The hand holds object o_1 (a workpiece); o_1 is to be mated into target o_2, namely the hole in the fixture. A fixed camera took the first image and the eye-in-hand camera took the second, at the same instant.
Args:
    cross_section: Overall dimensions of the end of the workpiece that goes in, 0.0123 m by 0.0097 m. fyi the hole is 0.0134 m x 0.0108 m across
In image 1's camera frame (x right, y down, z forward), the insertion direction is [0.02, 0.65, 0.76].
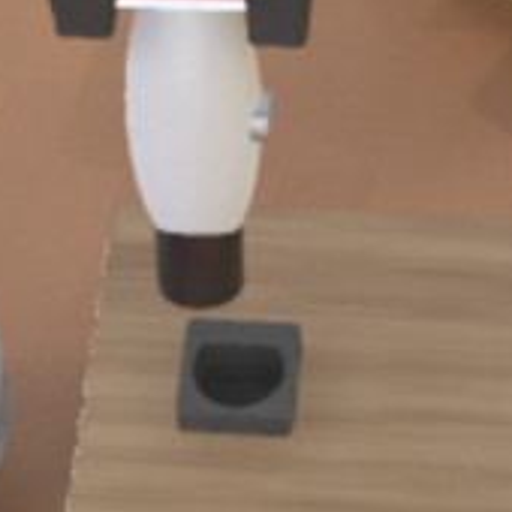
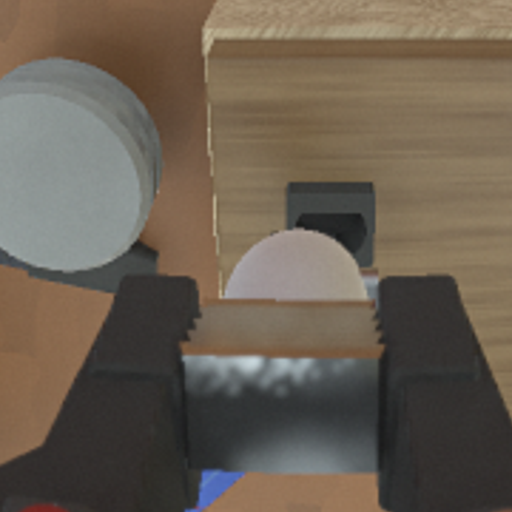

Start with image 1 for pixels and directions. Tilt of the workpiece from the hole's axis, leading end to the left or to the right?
left
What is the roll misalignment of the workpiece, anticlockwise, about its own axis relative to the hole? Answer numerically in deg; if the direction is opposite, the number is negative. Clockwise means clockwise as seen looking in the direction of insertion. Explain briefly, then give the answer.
Across its leading end, its midline runs from (160, 284) to (242, 287)
Matched to the hole, that would run from (160, 284) to (242, 287)
So it's rolled about 0°
So: 0
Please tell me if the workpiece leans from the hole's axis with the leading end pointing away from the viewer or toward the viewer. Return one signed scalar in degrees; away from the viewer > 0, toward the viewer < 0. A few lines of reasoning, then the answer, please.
Leading end at (201, 285)
30 mm back along its center line: (193, 104)
If it were straight, that would be at (187, 155)
The difference has a component of 58.8 px away from the viewer
At about 5.83 px/mm, that's 58.8 / 5.83 = 10.1 mm
Its back end leans asin(10.1 / 30) = 20° that way, so its leading end points toward the viewer
So: -20
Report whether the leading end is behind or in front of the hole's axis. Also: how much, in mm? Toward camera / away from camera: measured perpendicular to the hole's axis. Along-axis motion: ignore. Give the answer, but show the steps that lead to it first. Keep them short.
Image 1: leading end at (201, 285), hole at (238, 367)
Image 2: leading end at (302, 251), hole at (330, 231)
Let g be the gap along the axis, d the offset away from image 1's camera, and s the offset to the right in image 1
s ≈ -4.1 mm
In image 1 it looks 11.9 mm out along the axis: 0.57 g + 0.82 d = 11.9
In image 2 it looks 3.0 mm out along the axis: 0.52 g - 0.84 d - 0.12 s = 3.0
Solving: g = 13.3 mm, d = 5.3 mm
So: 5.3 mm behind
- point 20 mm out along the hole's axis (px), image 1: (230, 285)
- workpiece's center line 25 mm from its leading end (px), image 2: (297, 292)
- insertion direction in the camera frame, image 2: [-0.01, -0.34, 0.94]
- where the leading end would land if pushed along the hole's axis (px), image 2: (303, 211)
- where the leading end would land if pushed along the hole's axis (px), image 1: (206, 340)
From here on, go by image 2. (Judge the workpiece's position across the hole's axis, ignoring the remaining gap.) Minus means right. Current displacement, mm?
5.0 mm
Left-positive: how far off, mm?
5.0 mm
